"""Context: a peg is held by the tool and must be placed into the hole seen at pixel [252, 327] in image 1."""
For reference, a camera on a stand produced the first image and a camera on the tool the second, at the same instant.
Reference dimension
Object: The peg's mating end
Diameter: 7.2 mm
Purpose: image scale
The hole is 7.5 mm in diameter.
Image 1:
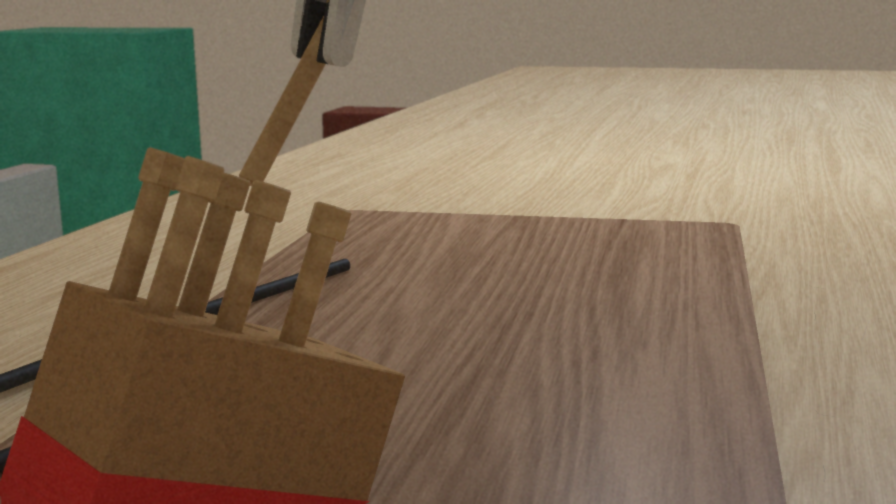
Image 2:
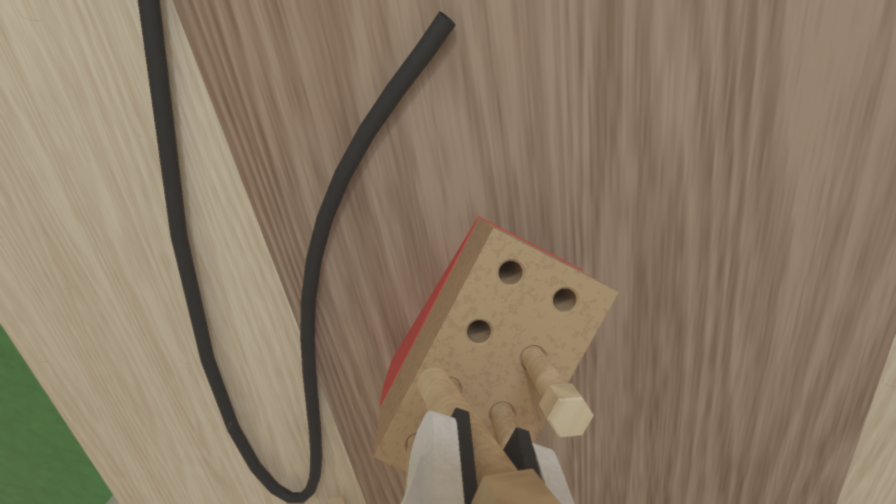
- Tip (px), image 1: (248, 183)
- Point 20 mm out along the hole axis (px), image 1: (273, 259)
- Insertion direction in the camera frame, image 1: [-0.29, 0.96, -0.04]
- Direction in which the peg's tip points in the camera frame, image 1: [-0.44, 0.89, -0.15]
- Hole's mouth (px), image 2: (479, 332)
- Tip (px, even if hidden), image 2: (432, 382)
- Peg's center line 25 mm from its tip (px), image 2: (452, 416)
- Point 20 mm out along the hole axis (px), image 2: (488, 355)
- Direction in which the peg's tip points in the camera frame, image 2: [-0.18, 0.01, 0.98]
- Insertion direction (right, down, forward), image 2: [-0.06, -0.15, 0.99]
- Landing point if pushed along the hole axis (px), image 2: (429, 330)
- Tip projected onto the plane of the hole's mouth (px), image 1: (208, 312)
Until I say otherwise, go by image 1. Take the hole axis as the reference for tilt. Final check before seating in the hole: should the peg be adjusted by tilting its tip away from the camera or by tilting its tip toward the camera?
It should be adjusted by tilting its tip 5° away from the camera.
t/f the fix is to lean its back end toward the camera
true
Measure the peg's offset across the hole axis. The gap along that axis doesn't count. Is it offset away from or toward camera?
Away
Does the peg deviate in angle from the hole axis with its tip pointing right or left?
Left
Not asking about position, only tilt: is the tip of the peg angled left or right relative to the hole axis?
Left
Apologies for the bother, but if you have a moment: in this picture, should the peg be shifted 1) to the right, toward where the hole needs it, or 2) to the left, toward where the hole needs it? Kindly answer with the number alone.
1
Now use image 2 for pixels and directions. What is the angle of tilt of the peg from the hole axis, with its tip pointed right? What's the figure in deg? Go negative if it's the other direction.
-9
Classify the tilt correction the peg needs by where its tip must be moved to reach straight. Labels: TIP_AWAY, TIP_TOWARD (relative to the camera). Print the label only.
TIP_TOWARD
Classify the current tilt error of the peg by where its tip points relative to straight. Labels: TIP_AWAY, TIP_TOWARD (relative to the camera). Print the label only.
TIP_AWAY
